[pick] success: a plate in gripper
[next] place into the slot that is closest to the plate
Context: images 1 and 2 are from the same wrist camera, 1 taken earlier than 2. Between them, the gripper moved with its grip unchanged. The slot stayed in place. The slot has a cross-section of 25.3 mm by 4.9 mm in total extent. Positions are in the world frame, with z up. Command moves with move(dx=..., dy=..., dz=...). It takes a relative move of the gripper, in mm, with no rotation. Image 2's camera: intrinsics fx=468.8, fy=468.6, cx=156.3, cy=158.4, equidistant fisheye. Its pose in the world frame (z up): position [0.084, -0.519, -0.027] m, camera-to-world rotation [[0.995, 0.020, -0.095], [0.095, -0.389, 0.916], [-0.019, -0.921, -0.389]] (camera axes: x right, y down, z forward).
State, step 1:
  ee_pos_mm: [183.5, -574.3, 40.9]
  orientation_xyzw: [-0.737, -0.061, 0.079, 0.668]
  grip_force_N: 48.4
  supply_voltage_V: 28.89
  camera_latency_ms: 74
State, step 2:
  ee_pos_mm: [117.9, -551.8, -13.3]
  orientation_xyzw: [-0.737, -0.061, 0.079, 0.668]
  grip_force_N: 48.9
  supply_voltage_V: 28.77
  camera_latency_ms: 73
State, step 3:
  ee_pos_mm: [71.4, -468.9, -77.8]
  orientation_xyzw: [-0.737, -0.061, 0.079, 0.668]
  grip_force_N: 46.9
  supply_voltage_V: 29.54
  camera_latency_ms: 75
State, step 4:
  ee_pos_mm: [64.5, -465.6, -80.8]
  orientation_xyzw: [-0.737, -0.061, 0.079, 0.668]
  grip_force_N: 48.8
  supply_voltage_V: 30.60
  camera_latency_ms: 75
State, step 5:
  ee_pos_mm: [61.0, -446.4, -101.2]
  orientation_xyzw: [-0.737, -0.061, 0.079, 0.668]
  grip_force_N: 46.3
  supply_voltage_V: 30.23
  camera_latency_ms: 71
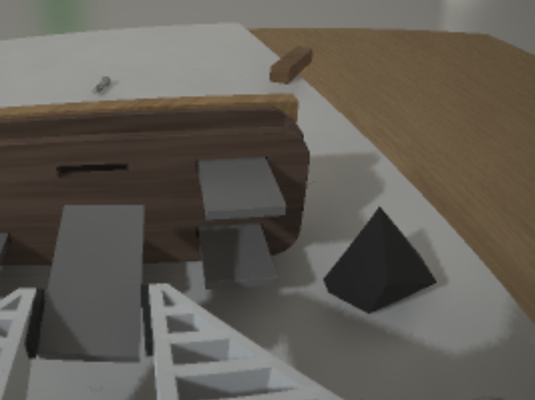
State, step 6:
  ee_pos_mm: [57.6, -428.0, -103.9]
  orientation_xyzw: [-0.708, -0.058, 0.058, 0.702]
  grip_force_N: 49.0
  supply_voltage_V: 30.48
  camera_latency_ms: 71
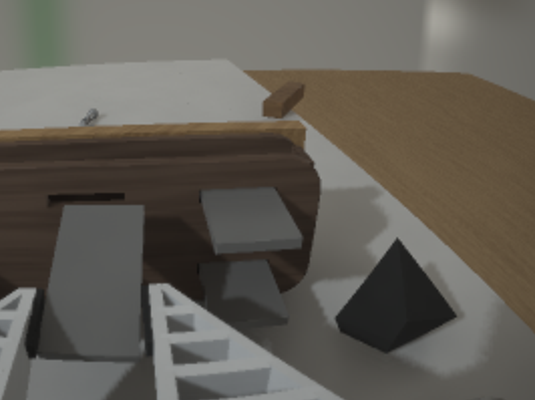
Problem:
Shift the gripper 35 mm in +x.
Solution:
move(dx=35.0, dy=0.0, dz=0.0)

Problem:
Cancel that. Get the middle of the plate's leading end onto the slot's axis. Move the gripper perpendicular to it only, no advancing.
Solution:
move(dx=-6.6, dy=-0.9, dz=-1.1)

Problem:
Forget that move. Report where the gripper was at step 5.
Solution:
[61.0, -446.4, -101.2]
